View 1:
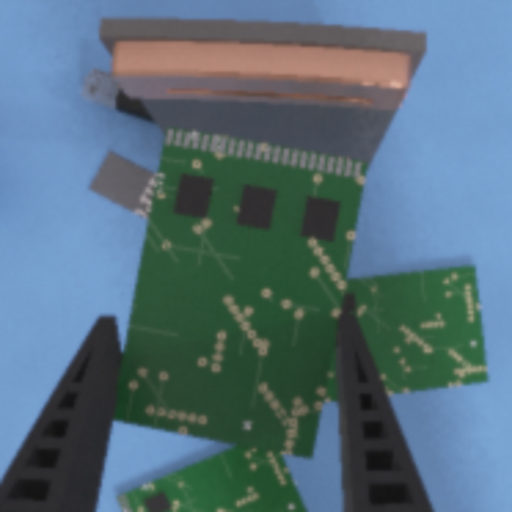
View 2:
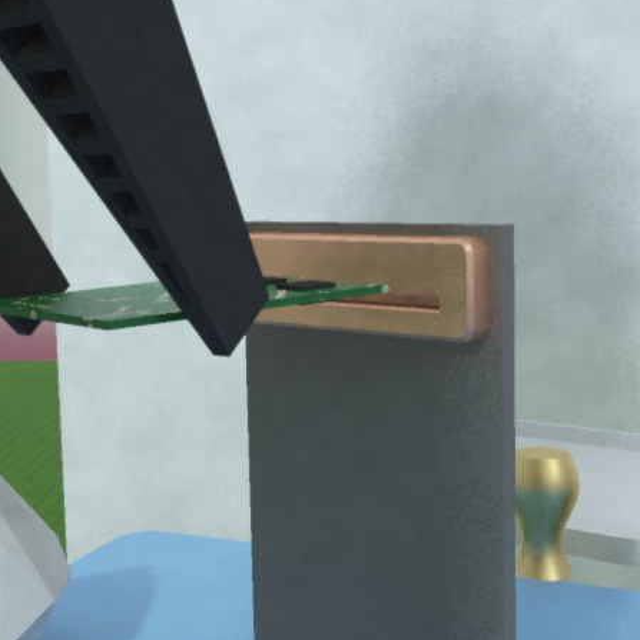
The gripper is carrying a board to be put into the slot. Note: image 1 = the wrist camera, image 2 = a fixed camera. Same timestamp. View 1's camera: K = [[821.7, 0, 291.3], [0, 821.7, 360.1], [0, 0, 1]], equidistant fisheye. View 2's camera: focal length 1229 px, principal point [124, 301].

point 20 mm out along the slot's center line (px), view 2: [285, 307]
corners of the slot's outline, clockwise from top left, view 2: [266, 286], [437, 297], [437, 310], [266, 297]
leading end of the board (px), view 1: [267, 144]
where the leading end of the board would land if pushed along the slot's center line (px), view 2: [347, 275]
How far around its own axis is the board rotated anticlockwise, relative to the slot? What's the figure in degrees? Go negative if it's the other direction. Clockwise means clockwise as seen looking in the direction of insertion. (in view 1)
0.0
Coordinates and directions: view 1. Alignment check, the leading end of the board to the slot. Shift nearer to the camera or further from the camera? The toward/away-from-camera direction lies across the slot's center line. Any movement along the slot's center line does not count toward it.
further
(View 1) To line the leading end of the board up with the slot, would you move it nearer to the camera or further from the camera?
further
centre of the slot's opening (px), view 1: [269, 94]
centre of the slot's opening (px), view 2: [346, 297]
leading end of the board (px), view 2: [309, 281]
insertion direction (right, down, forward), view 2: [0.74, -0.10, 0.66]
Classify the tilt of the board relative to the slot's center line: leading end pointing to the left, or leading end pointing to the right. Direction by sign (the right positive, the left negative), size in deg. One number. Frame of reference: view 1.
7.3
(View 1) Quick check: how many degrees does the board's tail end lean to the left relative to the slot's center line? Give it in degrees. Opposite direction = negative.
7.3
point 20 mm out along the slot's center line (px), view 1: [264, 179]
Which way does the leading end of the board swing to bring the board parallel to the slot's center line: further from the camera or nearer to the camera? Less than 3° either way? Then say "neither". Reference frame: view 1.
neither
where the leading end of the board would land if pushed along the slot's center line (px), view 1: [270, 89]
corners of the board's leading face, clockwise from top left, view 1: [168, 126], [366, 161], [366, 163], [169, 128]
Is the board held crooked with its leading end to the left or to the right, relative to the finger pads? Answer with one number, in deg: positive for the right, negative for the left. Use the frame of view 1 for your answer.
10.6
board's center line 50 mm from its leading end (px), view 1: [224, 367]
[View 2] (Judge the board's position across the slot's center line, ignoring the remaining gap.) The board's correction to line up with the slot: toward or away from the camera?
Away
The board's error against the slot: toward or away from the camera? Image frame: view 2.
Toward
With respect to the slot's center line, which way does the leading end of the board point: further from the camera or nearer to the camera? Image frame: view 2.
nearer
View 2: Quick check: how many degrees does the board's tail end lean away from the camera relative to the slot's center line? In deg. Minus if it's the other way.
7.3
